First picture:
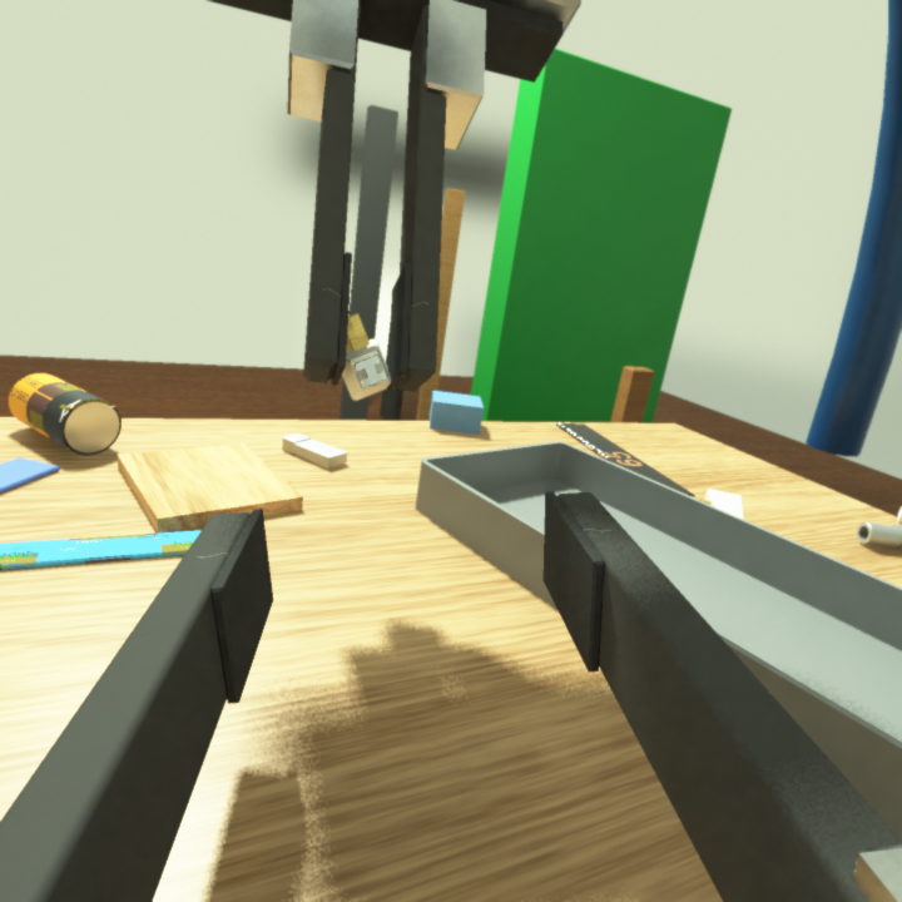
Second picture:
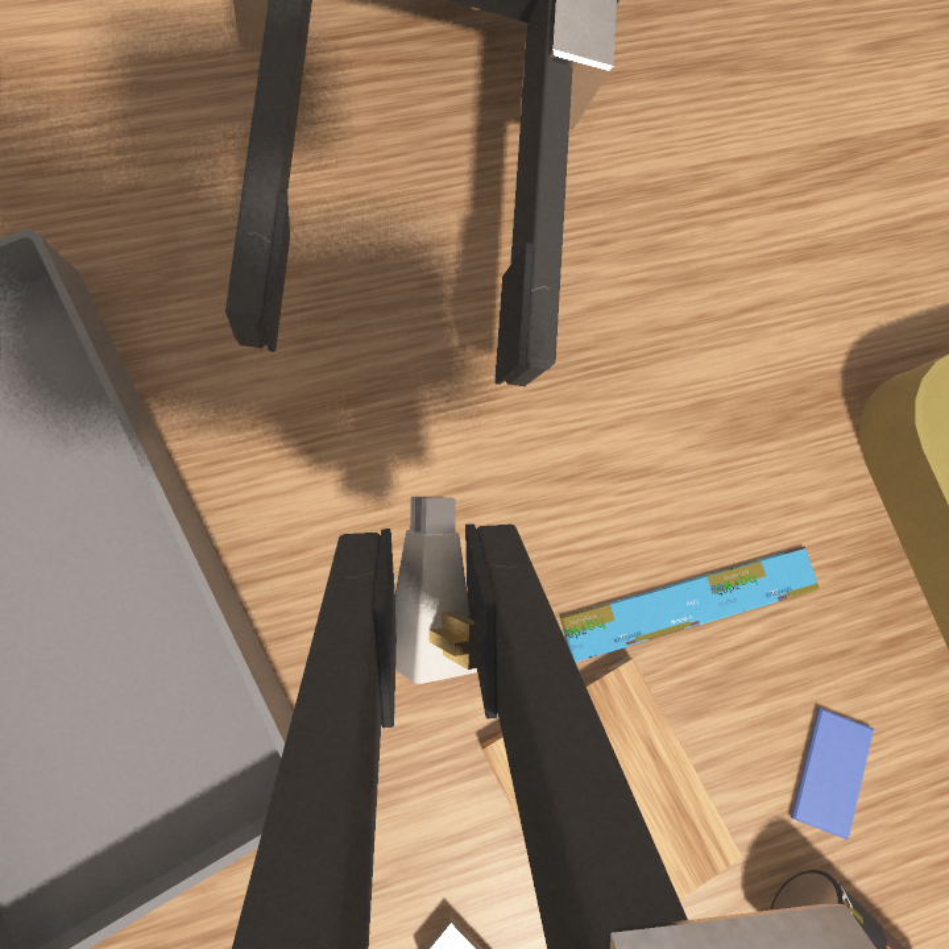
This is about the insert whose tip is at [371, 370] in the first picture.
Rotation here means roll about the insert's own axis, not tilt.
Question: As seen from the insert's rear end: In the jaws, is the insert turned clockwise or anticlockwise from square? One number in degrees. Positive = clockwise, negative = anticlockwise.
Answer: 27.4
